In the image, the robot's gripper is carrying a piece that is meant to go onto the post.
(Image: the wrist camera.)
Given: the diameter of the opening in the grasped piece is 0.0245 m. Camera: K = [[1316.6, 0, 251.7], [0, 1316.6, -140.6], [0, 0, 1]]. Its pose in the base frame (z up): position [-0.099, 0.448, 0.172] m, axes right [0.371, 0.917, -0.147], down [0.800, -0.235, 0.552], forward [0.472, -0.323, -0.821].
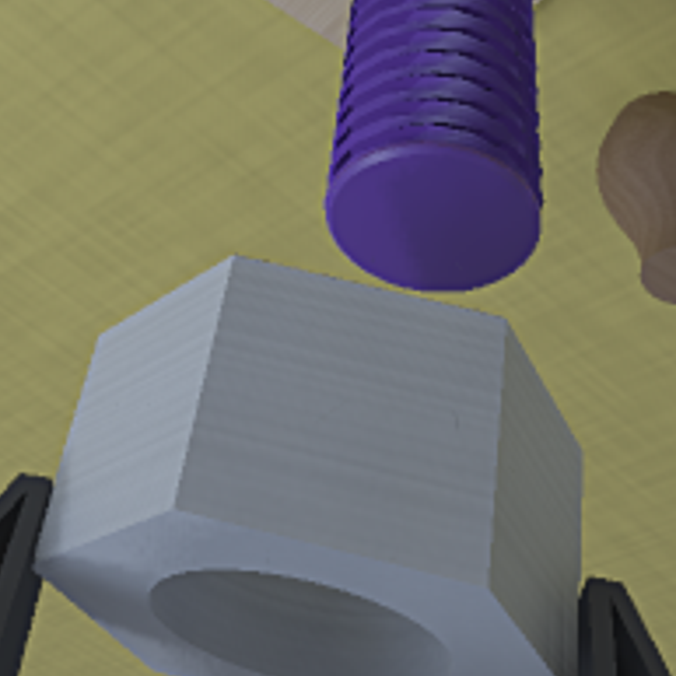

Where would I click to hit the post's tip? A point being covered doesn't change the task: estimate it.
x=431, y=226
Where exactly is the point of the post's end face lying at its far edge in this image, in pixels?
x=425, y=292
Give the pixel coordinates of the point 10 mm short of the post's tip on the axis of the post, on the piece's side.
x=428, y=304
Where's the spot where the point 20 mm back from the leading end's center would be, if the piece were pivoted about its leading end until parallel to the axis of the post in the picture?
x=313, y=616
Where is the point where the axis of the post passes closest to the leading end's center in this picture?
x=422, y=436
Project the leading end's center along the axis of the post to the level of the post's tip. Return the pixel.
x=359, y=183
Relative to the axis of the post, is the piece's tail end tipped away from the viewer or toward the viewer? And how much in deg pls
Away, 9 degrees
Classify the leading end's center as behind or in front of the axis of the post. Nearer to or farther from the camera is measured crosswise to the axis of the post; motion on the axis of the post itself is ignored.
In front
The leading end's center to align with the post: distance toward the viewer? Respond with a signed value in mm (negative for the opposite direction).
-5
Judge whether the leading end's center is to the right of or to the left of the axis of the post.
Left
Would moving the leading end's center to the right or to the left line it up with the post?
Right
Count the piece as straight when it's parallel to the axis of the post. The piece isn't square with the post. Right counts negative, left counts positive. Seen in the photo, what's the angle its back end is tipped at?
3°
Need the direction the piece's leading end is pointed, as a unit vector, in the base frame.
[-0.12, 0.11, -0.99]
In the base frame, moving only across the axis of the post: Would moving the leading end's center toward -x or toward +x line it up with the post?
+x
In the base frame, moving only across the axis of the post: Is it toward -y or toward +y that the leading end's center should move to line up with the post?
+y
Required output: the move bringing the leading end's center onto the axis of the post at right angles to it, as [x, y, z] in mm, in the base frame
[8.0, 5.4, 0.0]
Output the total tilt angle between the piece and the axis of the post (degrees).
9 degrees
